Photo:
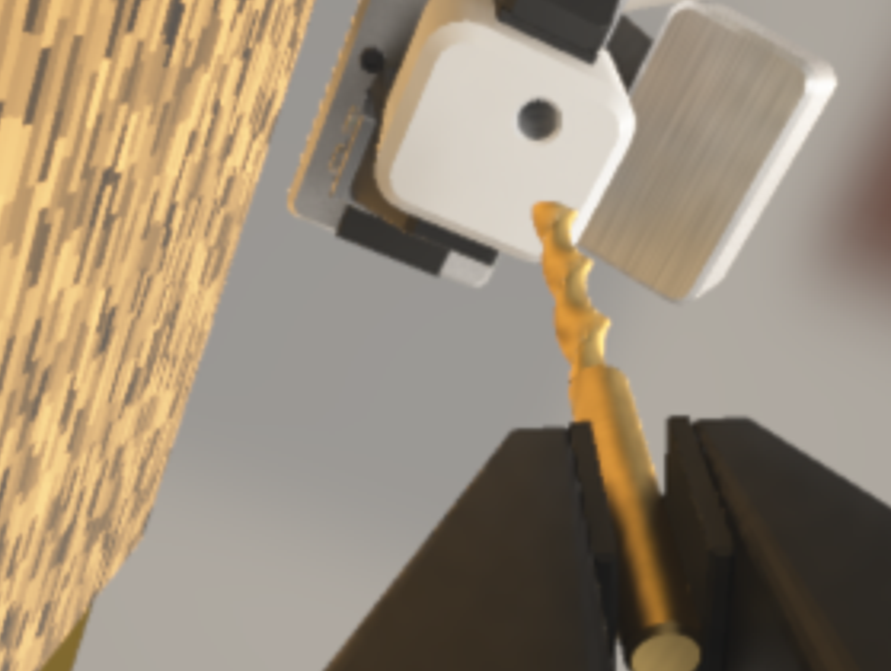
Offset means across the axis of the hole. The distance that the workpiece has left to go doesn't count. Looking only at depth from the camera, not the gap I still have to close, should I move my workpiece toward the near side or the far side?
Toward the near side.
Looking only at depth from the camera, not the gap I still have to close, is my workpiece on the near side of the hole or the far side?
It's on the far side.
